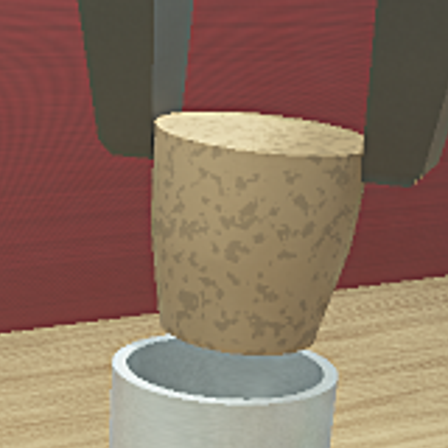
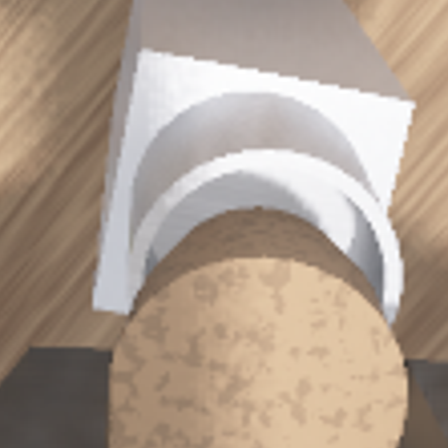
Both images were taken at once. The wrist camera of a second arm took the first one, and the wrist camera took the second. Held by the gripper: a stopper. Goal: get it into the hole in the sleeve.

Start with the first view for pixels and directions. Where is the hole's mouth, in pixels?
[224, 366]
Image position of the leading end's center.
[237, 329]
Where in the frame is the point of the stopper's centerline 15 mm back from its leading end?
[253, 211]
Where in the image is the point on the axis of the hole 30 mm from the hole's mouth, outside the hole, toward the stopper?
[243, 125]
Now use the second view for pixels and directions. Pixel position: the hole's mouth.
[265, 283]
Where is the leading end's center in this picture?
[255, 299]
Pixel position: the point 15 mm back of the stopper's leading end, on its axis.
[256, 357]
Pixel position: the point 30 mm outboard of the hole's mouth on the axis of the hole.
[288, 405]
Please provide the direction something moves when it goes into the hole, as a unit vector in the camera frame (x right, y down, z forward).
[0.02, -0.43, 0.90]
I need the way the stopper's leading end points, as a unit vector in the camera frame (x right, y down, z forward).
[0.07, -0.42, 0.90]
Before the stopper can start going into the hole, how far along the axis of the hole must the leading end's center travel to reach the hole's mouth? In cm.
0.5 cm
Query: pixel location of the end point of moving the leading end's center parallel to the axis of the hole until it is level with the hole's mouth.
[252, 281]
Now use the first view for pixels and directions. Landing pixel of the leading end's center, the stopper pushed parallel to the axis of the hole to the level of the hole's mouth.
[233, 368]
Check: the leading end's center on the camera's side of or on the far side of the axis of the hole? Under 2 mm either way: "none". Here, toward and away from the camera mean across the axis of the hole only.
none
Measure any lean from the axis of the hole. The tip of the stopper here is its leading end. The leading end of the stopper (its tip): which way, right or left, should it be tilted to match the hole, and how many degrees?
Right, 3°
